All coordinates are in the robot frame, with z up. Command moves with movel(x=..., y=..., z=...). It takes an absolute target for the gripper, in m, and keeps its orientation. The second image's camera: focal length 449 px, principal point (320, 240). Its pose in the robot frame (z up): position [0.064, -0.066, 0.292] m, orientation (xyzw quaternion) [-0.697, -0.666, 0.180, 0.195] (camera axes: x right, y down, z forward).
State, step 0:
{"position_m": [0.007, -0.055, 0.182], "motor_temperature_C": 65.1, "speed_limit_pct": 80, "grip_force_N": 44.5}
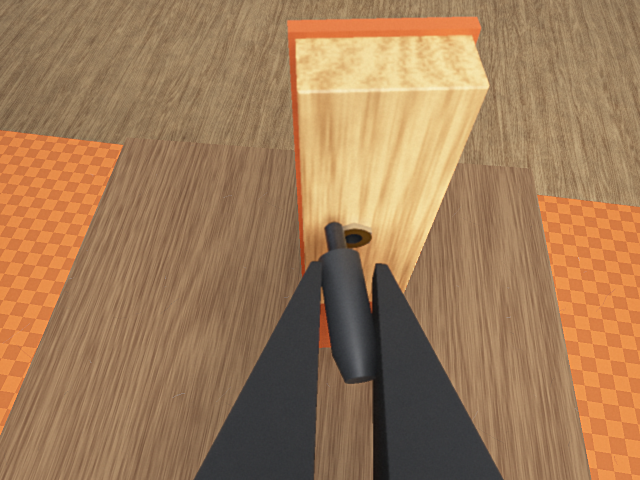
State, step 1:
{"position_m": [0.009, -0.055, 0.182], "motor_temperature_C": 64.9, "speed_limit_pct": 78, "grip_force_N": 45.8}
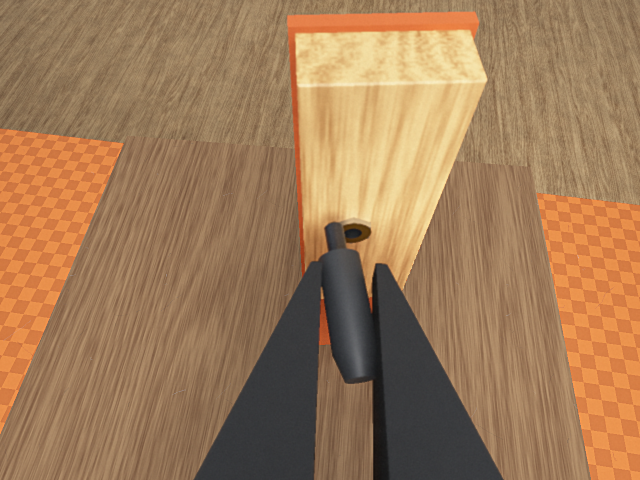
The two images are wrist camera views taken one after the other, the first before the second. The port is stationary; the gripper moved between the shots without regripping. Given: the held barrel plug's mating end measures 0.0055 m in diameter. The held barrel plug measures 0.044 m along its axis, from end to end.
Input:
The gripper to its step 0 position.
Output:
movel(x=0.007, y=-0.055, z=0.182)
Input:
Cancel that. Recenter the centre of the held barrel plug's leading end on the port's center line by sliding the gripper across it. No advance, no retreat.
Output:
movel(x=0.009, y=-0.048, z=0.172)
